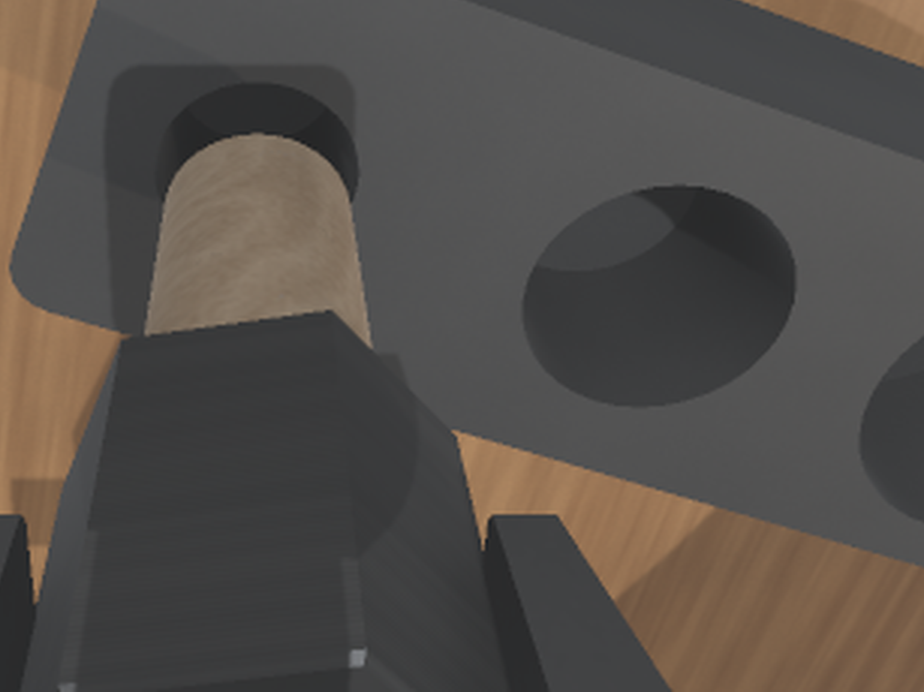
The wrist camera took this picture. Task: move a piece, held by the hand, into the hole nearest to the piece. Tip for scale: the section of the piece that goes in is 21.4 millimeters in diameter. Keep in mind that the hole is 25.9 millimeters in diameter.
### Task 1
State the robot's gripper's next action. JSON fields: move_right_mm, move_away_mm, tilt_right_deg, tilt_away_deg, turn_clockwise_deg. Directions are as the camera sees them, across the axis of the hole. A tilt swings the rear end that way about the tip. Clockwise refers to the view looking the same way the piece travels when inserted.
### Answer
{"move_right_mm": -0.1, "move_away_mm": 1.5, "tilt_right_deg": 0, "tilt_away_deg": 0, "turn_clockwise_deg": 0}
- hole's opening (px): (256,174)
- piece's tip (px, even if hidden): (257,205)
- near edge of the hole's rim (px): (256,82)
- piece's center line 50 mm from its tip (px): (256,622)
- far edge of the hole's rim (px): (256,259)
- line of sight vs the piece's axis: 34 degrees
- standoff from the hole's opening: 9.2 mm
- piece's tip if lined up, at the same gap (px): (256,216)
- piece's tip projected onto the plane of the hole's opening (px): (257,163)
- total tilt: 0 degrees
